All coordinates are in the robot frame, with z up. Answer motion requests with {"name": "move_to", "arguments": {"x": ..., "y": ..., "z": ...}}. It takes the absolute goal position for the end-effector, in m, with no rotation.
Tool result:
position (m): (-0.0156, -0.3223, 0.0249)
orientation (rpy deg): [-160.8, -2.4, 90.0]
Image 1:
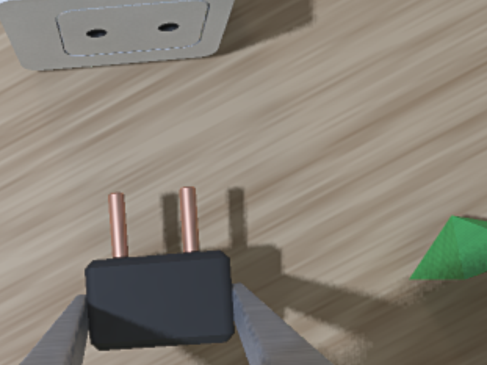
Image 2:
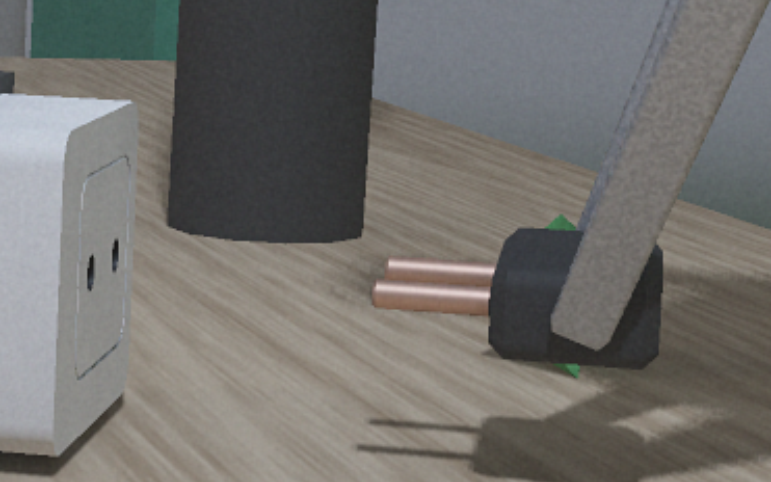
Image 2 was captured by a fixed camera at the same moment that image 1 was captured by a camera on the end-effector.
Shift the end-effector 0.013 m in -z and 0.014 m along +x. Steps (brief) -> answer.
Now at (-0.0156, -0.3223, 0.0249)
Move by (0.0140, 0.0000, -0.0130)
x: -0.0156 + 0.0140 = -0.0016
y: -0.3223 + 0.0000 = -0.3223
z: 0.0249 - 0.0130 = 0.0119
So: {"name": "move_to", "arguments": {"x": -0.0016, "y": -0.3223, "z": 0.0119}}
